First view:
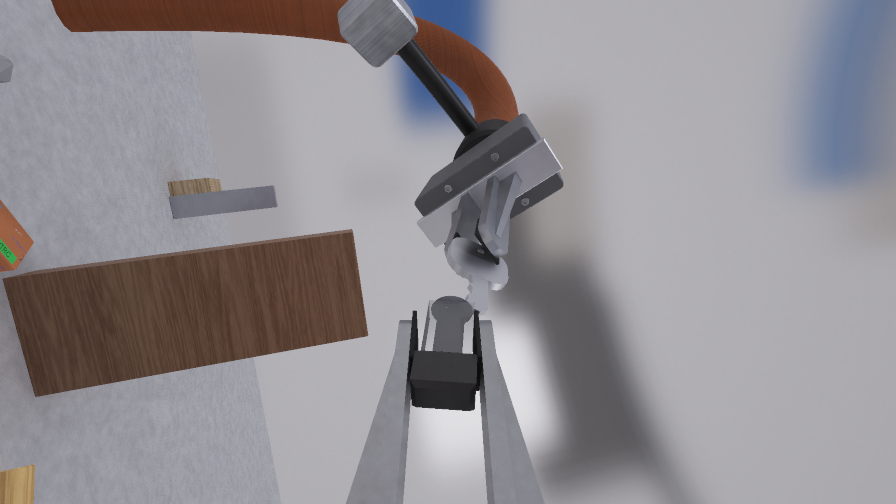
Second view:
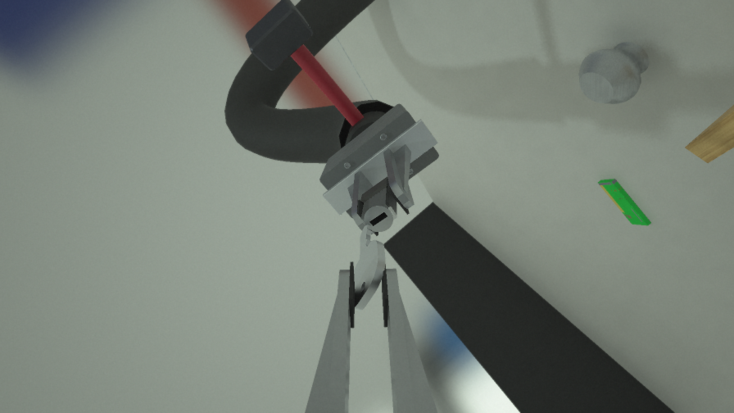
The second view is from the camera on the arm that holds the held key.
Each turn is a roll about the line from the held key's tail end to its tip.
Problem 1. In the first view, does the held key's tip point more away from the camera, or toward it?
toward

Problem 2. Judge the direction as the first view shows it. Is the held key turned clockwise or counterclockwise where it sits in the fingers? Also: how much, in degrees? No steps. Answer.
counterclockwise, 27 degrees

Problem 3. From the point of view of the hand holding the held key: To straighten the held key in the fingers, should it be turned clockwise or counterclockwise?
counterclockwise

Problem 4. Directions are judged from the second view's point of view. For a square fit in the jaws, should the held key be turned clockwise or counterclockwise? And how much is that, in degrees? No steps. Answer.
counterclockwise, 27 degrees
